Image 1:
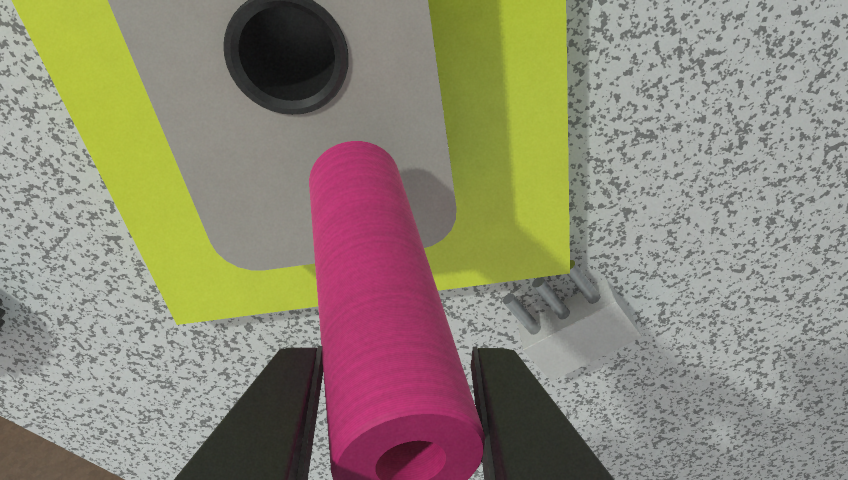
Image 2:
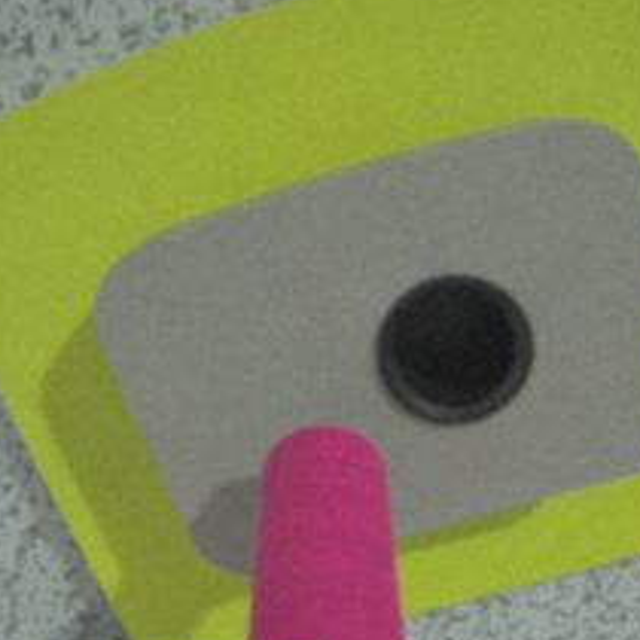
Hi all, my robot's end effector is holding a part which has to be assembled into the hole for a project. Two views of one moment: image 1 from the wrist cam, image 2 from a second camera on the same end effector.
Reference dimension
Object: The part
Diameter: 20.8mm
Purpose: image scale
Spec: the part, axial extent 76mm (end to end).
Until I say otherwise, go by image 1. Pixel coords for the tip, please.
(354, 182)
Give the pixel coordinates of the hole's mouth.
(286, 57)
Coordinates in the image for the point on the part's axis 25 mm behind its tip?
(367, 244)
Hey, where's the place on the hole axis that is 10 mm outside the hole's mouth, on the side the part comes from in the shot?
(278, 73)
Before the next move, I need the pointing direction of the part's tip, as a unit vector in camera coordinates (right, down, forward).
[-0.19, -0.56, 0.80]
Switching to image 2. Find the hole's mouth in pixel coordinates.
(456, 353)
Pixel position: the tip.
(323, 478)
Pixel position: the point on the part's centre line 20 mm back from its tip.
(324, 556)
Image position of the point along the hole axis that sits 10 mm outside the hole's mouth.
(464, 371)
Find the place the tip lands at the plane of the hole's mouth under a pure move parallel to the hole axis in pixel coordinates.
(324, 449)
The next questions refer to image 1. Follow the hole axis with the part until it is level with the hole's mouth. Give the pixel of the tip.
(358, 158)
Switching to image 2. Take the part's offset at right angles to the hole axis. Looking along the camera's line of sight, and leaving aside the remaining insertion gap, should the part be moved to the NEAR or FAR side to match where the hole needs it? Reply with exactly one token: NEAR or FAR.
NEAR
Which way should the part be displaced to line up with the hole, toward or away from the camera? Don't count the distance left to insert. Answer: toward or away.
toward
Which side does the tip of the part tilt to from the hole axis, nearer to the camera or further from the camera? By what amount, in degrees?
9 degrees nearer
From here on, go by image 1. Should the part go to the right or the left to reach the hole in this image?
The left
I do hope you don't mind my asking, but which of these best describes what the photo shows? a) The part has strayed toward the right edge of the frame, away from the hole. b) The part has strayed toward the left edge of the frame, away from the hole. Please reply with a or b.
a
